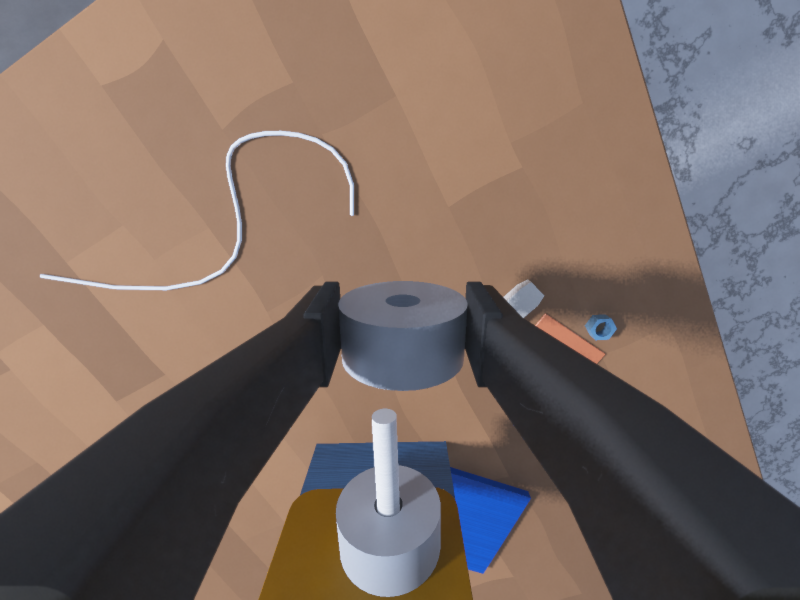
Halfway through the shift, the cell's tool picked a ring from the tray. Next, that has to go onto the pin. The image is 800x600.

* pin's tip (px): (384, 416)
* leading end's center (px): (402, 355)
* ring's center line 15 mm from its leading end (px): (402, 317)
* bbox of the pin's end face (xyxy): [371, 408, 396, 424]
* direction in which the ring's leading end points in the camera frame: [0.00, 0.94, 0.34]

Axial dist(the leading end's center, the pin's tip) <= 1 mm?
no
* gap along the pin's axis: 25.2 mm
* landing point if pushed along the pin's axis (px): (404, 414)
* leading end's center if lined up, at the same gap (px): (381, 357)

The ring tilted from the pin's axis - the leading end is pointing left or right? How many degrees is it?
1° left

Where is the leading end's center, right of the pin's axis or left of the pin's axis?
right

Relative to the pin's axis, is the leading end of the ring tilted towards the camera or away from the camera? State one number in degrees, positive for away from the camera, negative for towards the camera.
+2

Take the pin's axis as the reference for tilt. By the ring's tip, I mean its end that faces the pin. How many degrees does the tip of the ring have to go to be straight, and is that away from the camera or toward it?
2°, toward the camera
